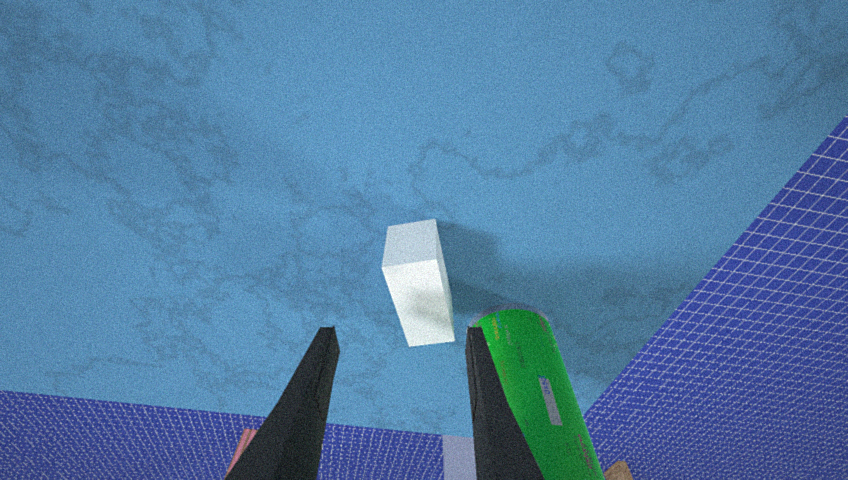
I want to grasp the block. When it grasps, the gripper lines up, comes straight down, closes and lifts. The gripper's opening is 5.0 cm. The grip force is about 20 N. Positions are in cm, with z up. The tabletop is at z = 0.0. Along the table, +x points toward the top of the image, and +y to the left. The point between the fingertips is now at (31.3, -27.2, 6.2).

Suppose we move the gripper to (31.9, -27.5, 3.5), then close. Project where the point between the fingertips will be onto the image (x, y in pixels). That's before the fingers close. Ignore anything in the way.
(412, 278)

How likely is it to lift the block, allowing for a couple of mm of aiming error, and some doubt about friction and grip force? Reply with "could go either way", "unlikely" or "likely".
unlikely
